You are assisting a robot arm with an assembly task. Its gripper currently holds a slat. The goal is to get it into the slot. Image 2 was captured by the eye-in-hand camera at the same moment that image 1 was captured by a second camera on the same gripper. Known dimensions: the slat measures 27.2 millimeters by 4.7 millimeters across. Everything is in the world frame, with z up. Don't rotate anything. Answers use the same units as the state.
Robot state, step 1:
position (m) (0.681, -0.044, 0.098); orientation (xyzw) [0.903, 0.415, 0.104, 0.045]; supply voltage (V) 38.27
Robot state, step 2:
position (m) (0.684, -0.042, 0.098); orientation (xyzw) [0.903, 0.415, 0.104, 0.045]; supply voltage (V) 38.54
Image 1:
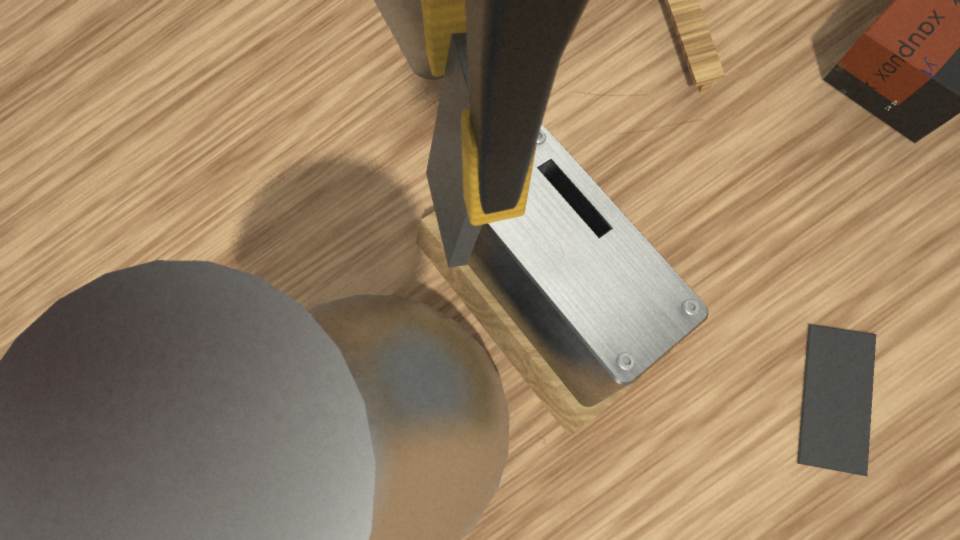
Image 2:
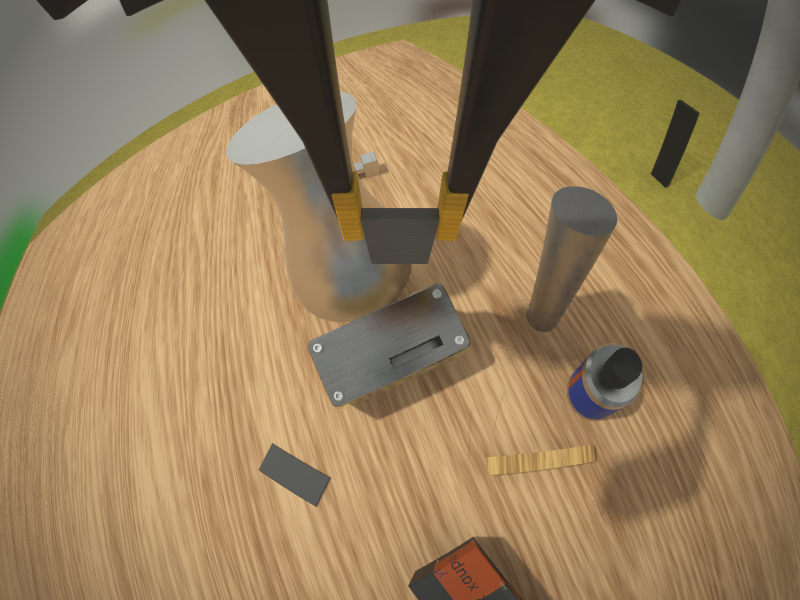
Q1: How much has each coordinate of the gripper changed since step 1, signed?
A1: (0.003, 0.002, 0.000)
